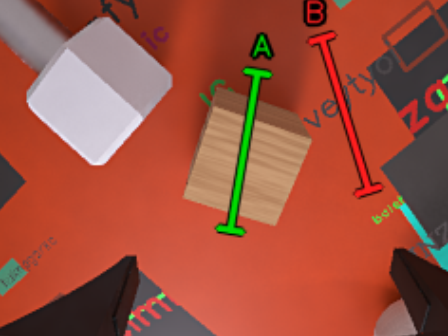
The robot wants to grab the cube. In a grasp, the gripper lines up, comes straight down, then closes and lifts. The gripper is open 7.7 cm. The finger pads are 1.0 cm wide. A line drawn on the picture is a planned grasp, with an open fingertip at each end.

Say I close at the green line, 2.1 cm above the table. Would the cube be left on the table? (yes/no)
no
